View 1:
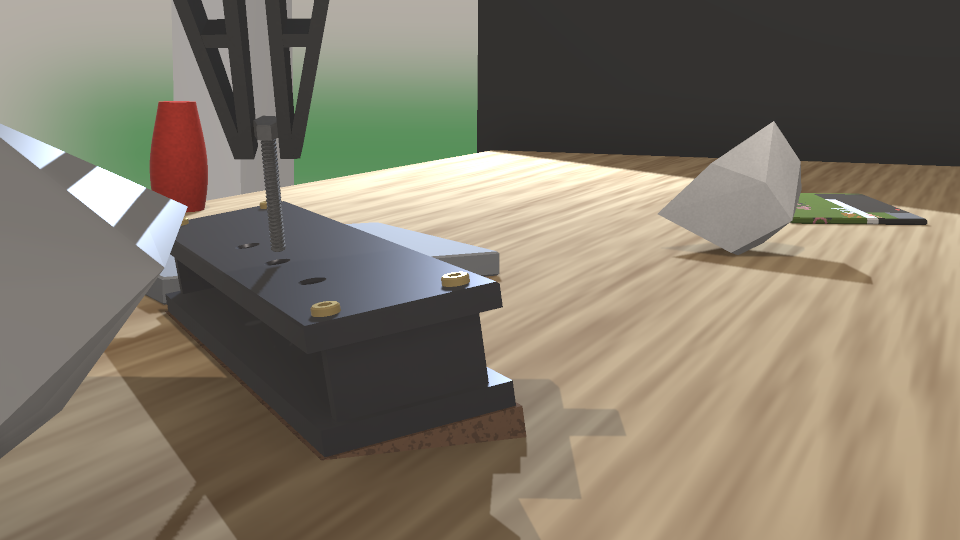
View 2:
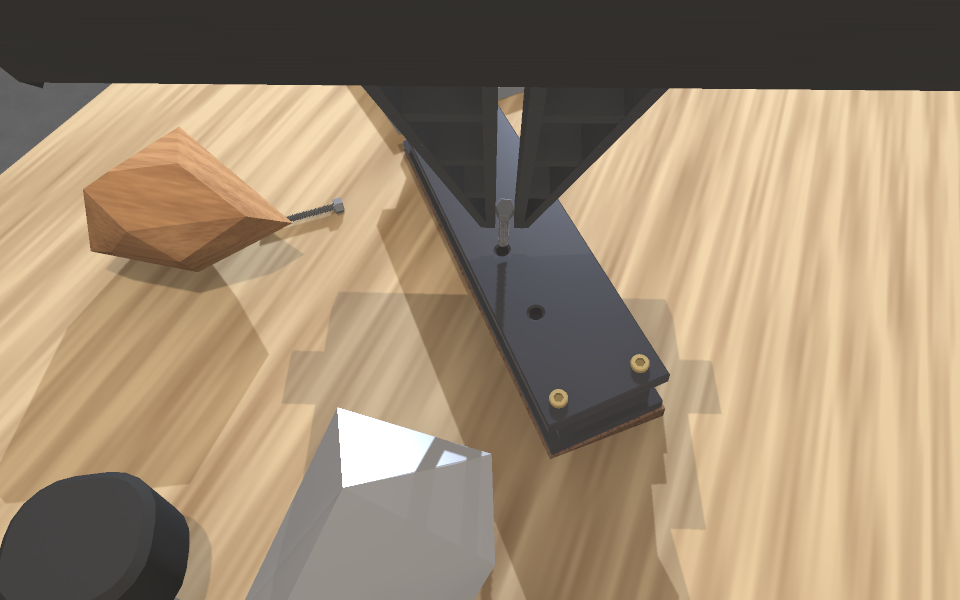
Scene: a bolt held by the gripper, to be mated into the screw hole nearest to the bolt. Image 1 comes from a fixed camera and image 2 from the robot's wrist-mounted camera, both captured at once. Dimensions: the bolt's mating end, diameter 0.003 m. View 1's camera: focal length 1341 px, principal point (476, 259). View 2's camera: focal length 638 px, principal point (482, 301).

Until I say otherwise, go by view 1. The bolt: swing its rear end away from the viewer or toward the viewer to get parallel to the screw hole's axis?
away
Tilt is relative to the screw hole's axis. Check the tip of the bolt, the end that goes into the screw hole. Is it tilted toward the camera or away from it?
Away from it
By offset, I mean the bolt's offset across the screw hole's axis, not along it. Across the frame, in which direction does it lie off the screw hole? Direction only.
right
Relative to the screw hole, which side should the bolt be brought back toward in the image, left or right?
Left
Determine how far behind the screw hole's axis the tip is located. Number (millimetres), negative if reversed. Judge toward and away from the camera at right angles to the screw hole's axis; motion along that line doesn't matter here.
0.8
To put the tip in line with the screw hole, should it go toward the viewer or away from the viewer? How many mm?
0.8 mm toward
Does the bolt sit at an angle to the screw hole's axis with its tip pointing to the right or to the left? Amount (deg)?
4° left
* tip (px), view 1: (278, 248)
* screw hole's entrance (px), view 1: (277, 262)
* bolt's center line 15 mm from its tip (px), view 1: (271, 180)
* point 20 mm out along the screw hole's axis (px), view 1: (260, 161)
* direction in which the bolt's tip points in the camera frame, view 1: [0.01, 0.86, 0.51]
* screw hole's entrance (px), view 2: (502, 249)
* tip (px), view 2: (503, 242)
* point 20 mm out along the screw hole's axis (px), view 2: (494, 205)
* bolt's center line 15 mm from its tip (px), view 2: (504, 224)
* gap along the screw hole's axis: 2.4 mm
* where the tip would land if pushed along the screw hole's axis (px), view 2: (503, 247)
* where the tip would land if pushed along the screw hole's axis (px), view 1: (280, 260)
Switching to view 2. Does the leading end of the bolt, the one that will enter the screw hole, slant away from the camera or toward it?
away
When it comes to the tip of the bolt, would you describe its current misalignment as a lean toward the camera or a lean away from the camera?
Away
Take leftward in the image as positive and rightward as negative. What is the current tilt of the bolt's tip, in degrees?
4°
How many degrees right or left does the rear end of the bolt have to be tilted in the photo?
4° left.
